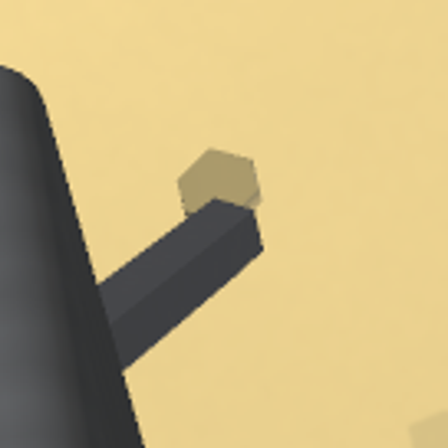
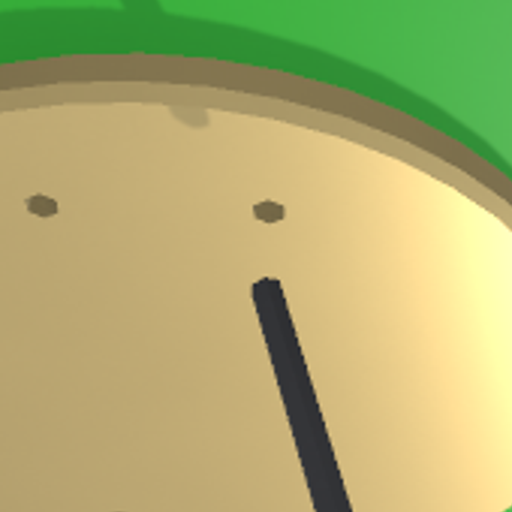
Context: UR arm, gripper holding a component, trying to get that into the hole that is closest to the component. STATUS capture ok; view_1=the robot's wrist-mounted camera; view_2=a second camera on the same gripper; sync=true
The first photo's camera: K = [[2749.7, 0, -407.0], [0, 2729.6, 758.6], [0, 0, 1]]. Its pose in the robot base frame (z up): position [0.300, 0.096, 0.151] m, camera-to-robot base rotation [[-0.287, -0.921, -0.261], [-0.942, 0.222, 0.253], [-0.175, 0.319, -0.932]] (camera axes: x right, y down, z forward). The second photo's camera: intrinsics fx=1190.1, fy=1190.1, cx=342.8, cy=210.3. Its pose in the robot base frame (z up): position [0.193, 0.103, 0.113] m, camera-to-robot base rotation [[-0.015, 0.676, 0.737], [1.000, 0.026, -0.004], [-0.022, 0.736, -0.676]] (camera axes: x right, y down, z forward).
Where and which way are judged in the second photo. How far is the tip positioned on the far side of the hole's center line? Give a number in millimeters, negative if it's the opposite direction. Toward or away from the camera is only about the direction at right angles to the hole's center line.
-0.5

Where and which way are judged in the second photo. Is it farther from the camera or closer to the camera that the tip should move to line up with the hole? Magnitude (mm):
farther, 0.5 mm

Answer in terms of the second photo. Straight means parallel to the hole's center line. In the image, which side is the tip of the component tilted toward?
Left

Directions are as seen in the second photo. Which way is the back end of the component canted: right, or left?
It's canted right.

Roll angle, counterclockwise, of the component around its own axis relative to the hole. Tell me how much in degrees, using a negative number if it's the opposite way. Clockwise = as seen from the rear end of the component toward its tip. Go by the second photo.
0

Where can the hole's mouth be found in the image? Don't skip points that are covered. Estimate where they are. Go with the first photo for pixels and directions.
(219, 190)

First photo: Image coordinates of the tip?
(225, 237)

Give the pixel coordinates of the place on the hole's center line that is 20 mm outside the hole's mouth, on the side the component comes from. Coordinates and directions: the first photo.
(240, 260)

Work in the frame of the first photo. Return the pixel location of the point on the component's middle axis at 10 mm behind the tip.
(153, 294)

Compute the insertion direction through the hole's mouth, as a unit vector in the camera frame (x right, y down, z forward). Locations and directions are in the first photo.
[0.18, -0.32, 0.93]

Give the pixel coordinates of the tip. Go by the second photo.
(265, 286)

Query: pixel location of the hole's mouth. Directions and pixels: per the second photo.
(269, 212)

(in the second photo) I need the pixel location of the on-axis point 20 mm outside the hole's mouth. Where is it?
(255, 372)

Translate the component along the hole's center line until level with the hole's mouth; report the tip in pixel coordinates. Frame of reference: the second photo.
(271, 208)

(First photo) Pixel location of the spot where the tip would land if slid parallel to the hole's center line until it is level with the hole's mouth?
(215, 203)

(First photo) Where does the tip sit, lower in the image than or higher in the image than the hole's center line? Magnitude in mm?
lower, 0.5 mm
